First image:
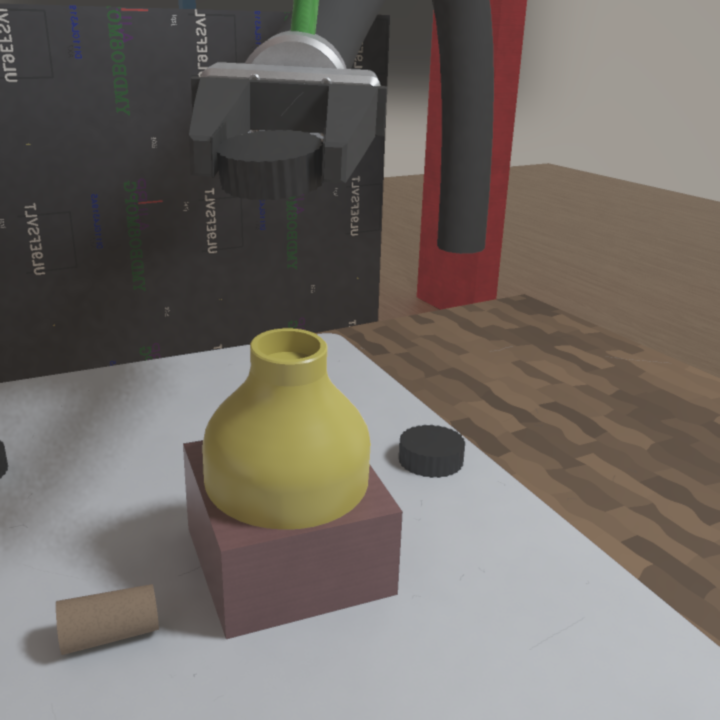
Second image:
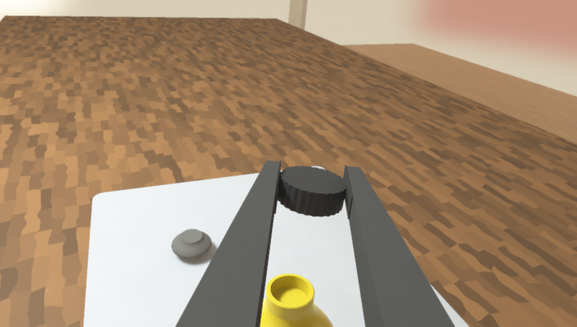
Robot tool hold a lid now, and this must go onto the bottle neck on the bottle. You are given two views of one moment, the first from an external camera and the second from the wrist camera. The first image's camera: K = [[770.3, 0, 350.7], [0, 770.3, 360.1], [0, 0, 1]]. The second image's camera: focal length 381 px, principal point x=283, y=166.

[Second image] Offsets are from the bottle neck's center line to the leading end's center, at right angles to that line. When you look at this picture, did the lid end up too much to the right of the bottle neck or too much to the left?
right
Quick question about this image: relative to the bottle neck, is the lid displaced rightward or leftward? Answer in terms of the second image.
It's displaced rightward.
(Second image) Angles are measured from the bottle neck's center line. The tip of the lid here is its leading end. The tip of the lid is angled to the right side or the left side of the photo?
It is angled to the left side.
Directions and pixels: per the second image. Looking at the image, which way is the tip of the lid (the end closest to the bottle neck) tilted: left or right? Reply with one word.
left
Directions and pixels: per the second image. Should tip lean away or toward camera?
away
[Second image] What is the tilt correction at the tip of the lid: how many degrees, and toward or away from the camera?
4.5° away from the camera
